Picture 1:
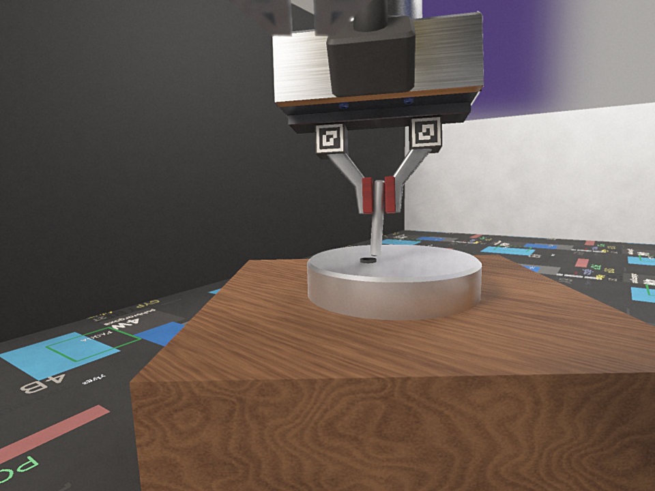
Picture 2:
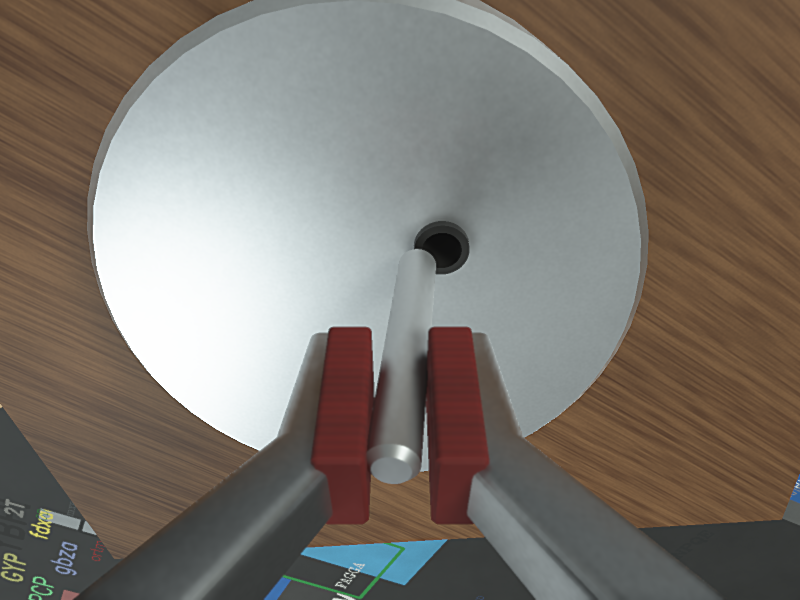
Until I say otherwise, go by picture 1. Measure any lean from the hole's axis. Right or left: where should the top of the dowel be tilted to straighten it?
left

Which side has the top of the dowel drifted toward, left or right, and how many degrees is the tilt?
Right, 4°

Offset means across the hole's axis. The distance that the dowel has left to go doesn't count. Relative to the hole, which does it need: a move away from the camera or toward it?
toward

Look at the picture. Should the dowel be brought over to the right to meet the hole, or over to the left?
left
